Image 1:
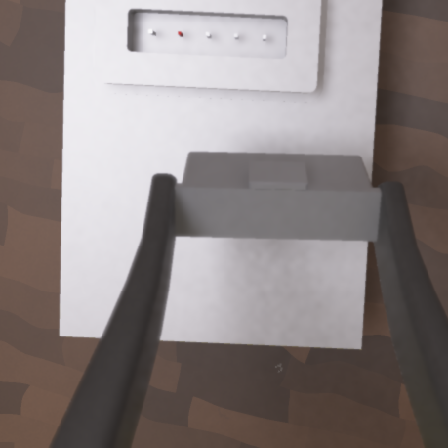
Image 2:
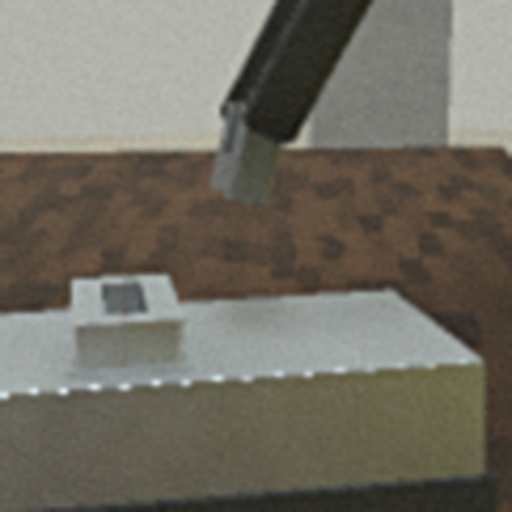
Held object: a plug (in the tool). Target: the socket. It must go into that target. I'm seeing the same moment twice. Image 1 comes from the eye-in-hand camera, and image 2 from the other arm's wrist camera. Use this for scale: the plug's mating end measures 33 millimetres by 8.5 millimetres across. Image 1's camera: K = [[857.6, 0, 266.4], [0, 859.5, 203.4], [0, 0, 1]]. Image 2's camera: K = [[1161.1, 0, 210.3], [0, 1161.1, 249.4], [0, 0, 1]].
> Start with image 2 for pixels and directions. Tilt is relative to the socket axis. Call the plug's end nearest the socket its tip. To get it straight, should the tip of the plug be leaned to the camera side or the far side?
Lean it 2.7° to the far side.
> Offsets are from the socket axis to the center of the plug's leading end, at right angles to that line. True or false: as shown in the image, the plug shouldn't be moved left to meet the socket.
False
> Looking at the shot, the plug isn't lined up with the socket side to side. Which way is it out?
Right
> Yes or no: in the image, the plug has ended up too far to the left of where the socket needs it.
No
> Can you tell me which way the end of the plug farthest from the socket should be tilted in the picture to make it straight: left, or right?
Left
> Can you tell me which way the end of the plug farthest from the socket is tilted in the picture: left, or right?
Right
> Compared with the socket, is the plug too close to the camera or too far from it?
Too far
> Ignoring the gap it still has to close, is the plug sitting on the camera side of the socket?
No
